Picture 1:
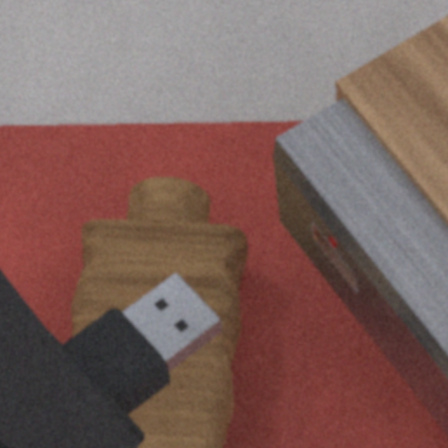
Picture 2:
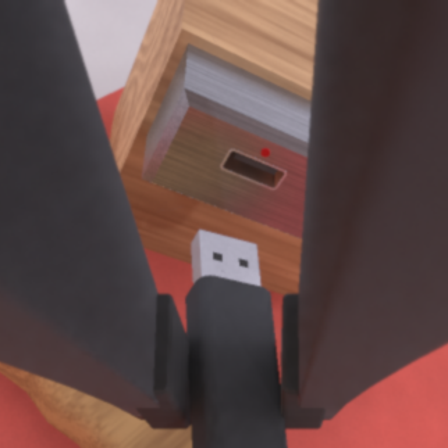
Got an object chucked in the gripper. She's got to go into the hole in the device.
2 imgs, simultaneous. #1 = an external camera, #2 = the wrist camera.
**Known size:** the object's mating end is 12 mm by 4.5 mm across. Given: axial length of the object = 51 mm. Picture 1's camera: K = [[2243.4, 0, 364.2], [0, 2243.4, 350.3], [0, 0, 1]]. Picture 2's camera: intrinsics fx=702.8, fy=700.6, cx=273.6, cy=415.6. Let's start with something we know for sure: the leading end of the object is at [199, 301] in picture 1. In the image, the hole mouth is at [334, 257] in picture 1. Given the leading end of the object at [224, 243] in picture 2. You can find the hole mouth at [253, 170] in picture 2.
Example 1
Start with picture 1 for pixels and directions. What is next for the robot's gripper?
Tilt the object's rear end 5° up in the image and 3° away from the camera, pivoting on its tip. Move the object 0.5 cm down in the image and 0.3 cm towards the camera. Then push it straight in.
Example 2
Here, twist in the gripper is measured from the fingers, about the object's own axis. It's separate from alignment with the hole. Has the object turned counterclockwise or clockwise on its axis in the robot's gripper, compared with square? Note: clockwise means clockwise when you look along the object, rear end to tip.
Clockwise
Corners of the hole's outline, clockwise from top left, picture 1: [312, 223], [355, 276], [355, 291], [314, 238]
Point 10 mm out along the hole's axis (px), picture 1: [285, 287]
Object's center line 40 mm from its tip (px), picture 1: [7, 445]
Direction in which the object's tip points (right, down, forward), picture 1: [0.76, -0.59, 0.28]
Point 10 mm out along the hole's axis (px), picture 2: [253, 204]
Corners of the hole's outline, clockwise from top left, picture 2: [231, 150], [285, 172], [274, 188], [221, 167]
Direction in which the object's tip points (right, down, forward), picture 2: [-0.09, -0.90, 0.43]
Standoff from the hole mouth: 2.3 cm
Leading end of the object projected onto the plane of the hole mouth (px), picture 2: [227, 159]
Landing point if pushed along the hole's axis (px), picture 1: [314, 231]
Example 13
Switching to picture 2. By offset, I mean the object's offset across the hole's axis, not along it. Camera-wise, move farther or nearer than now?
Farther
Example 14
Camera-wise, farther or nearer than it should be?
Nearer
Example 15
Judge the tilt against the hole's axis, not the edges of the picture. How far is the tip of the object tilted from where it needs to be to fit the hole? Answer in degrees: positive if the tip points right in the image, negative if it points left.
-5°
